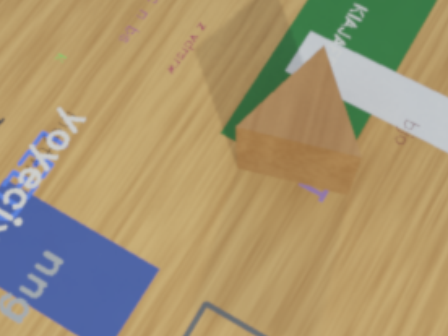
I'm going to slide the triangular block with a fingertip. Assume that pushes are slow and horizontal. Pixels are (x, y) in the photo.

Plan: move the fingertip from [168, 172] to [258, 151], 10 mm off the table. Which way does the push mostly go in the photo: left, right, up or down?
right

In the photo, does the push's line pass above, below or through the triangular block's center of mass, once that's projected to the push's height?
Through it

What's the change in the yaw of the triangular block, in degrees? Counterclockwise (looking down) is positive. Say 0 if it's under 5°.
0
